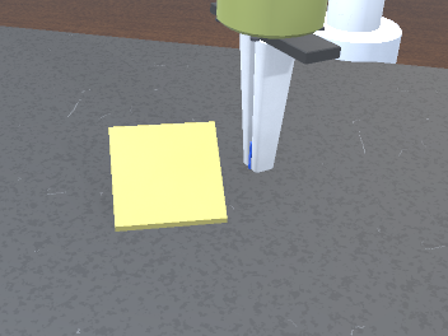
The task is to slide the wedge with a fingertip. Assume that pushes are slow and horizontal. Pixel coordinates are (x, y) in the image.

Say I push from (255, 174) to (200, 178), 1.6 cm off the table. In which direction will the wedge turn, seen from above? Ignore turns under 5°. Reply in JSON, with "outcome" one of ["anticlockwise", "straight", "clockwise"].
{"outcome": "clockwise"}
